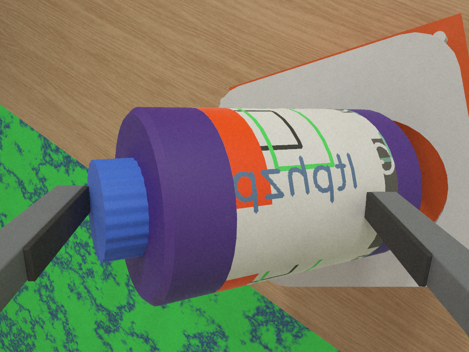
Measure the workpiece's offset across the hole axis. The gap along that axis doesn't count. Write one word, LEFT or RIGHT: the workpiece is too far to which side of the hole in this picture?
LEFT
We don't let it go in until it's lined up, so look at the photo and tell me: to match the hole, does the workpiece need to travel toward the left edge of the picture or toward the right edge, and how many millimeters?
Toward the right edge, 2 mm
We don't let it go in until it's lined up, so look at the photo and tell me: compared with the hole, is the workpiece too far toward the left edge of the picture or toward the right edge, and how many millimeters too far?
Toward the left edge, 2 mm
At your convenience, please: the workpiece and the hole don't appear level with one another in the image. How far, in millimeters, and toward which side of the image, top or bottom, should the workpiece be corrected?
Toward the bottom, 6 mm
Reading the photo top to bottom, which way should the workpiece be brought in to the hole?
Toward the bottom
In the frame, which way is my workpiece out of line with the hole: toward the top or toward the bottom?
top
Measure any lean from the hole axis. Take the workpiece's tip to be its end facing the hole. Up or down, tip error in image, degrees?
Down 3°
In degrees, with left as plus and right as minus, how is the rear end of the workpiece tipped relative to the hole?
+32°
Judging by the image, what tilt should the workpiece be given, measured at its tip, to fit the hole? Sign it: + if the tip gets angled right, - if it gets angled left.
-32°
